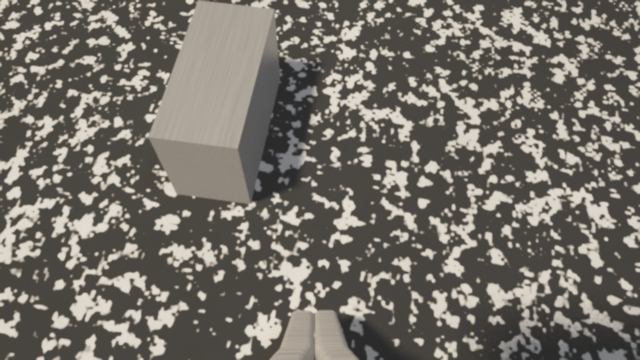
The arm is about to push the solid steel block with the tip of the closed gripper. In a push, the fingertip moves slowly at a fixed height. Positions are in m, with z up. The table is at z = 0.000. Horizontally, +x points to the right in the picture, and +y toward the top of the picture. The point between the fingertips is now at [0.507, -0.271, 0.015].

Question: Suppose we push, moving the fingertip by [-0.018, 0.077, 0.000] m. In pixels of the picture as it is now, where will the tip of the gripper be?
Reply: [263, 120]

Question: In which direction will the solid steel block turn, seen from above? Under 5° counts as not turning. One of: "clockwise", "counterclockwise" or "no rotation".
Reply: no rotation

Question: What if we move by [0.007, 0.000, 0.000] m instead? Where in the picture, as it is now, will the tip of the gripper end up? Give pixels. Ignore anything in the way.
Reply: [338, 342]

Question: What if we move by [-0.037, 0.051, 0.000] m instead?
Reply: [203, 185]

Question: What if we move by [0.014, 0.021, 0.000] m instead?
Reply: [360, 272]

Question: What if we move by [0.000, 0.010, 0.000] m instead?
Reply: [314, 306]

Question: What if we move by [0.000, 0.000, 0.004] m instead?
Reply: [314, 339]
